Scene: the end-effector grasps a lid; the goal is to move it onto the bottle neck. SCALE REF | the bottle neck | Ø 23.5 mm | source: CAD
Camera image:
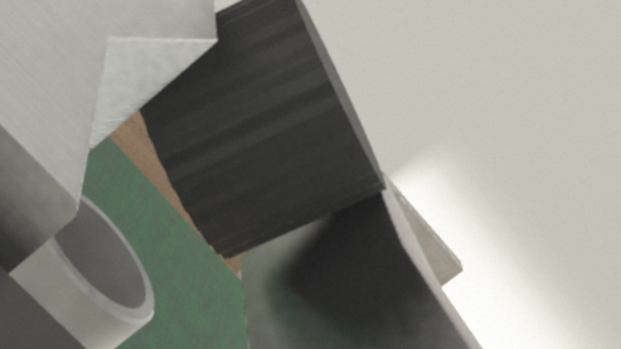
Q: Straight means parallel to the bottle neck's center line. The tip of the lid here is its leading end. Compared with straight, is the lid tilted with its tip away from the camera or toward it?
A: It's tilted with its tip toward the camera.

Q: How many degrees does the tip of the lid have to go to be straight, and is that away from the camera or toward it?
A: 3°, away from the camera

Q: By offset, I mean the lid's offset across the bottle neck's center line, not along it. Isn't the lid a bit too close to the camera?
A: No

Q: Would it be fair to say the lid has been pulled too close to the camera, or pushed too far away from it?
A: pushed

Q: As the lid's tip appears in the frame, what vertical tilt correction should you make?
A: Tip tilted down

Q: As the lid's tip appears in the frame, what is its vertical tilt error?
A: Tip tilted up

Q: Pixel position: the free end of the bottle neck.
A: [95, 247]

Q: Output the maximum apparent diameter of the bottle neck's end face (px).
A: 174 px

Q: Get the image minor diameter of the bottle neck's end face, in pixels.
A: 63 px

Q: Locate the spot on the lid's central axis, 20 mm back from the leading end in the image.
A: [320, 91]

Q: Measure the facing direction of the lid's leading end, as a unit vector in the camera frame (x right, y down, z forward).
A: [-0.89, 0.42, 0.18]

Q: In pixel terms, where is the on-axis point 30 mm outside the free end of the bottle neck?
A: [271, 101]

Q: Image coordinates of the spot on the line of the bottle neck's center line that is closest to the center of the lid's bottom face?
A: [181, 176]

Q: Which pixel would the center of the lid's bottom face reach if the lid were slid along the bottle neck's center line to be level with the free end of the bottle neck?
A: [101, 223]
